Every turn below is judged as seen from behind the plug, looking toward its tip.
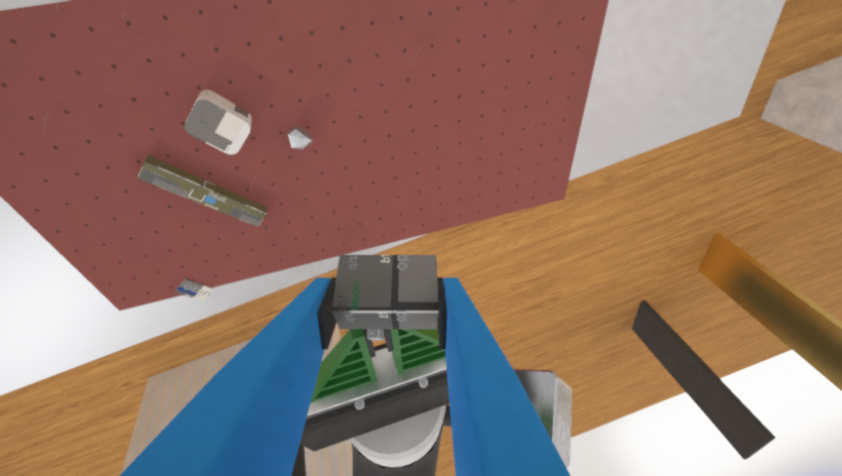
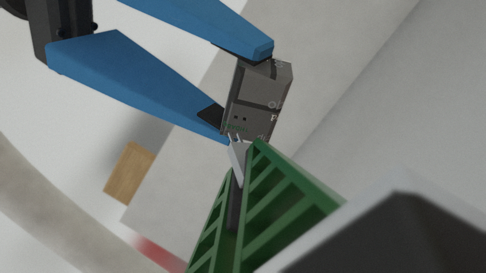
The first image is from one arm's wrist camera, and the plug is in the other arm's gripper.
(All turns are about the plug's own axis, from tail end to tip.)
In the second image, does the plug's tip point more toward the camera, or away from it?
Away
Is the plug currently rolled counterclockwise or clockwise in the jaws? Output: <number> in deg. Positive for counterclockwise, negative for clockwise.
12.7
